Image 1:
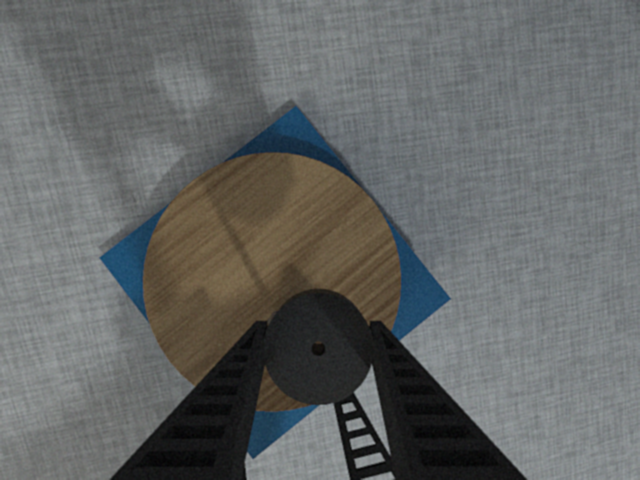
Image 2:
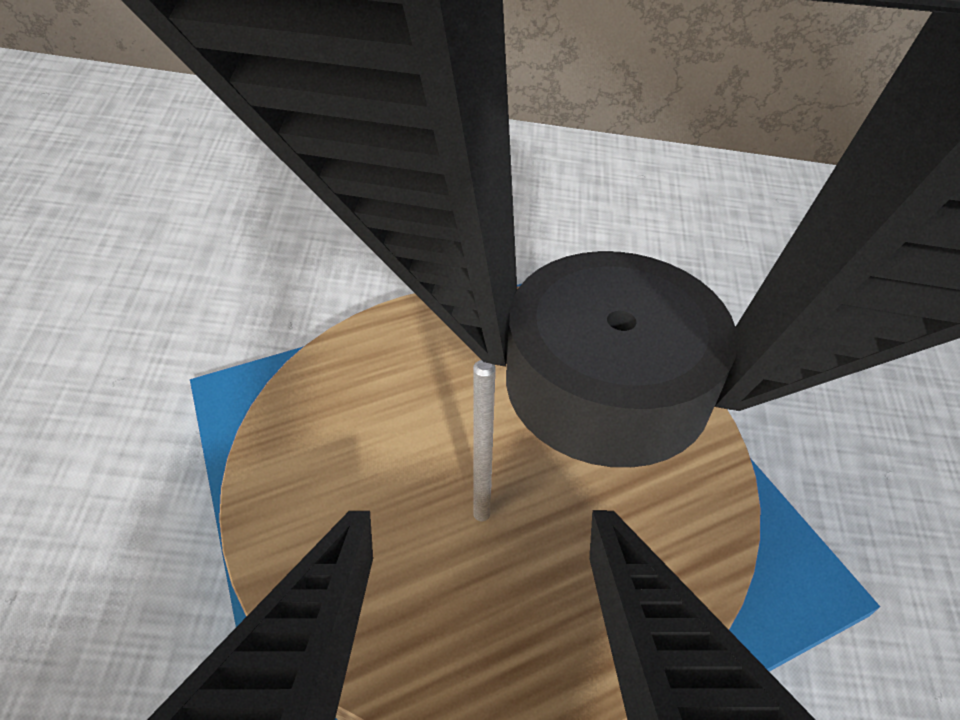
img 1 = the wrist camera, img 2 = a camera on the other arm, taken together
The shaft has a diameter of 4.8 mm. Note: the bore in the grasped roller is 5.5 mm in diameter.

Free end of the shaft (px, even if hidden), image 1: (258, 339)
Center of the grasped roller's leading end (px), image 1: (318, 337)
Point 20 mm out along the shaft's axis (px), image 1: (249, 352)
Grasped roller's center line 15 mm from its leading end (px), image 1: (318, 346)
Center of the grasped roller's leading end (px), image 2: (607, 384)
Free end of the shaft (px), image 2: (484, 365)
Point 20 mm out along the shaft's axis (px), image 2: (485, 293)
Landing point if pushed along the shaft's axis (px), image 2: (606, 385)
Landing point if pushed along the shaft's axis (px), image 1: (318, 337)
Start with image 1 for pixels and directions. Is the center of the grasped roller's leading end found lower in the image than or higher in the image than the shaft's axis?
Higher
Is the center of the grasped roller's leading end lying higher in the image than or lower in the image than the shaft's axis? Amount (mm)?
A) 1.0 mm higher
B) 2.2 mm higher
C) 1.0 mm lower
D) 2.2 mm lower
A
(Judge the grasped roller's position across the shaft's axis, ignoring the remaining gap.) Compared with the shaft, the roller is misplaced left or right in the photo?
Right
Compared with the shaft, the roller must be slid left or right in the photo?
Left
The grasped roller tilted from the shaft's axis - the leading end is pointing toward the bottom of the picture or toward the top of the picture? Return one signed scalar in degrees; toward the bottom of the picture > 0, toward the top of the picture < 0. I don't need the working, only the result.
0
